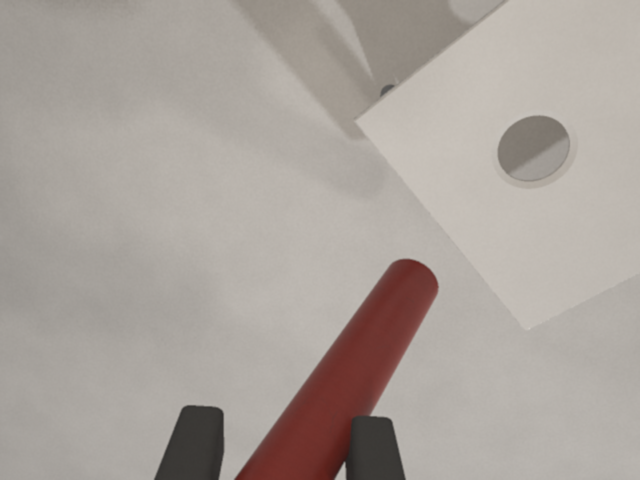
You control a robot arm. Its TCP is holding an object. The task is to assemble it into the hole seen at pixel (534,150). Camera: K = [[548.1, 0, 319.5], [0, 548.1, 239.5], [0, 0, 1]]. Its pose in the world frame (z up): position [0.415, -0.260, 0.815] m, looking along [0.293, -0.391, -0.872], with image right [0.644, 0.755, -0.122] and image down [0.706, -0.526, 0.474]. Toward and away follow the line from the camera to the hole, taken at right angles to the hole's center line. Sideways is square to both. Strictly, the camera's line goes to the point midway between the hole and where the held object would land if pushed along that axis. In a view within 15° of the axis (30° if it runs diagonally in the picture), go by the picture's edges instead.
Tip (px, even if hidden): (413, 279)
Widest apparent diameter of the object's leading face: 43 px
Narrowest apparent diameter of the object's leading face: 33 px
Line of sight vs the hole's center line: 23°
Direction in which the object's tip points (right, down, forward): [0.46, -0.47, 0.75]
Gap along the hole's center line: 2.0 mm
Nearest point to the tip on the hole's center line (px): (536, 153)
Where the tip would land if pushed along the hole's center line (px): (413, 274)
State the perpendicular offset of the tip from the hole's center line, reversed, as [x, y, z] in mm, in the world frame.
[-10.3, 38.7, 0.0]
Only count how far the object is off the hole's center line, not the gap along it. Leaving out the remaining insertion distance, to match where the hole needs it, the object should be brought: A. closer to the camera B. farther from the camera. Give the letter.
A
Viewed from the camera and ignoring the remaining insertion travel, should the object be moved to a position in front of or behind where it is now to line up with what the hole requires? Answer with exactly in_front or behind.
in_front
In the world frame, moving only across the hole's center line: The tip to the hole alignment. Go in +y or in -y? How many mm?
+y, 38.7 mm
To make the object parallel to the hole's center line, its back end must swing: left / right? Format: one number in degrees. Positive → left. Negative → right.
-21
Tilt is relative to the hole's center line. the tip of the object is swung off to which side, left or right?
right
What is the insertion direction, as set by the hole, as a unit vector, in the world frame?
[0.00, 0.00, -1.00]
